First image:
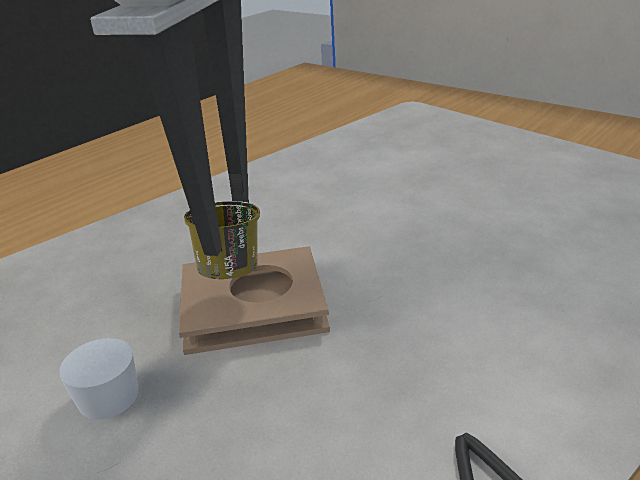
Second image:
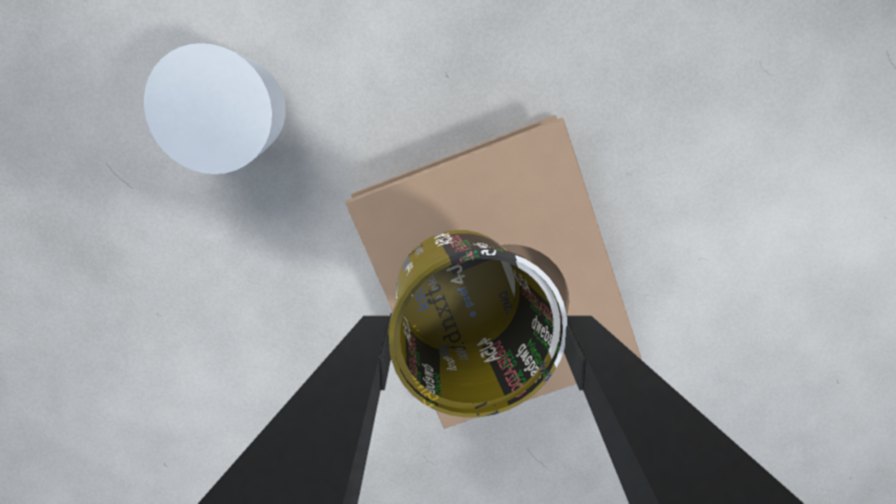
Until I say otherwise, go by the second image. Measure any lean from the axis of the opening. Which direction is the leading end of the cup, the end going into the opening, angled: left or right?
left
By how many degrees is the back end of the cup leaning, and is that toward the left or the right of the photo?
8.1°, toward the right.
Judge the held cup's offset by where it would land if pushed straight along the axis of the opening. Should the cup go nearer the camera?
No
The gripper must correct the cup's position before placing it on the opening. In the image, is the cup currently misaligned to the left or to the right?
To the left
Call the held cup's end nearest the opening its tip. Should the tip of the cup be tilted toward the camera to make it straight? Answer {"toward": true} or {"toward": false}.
{"toward": false}
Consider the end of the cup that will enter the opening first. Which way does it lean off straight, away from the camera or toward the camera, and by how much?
Toward the camera, 1.9°
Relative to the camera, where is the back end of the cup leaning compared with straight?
Away from the camera
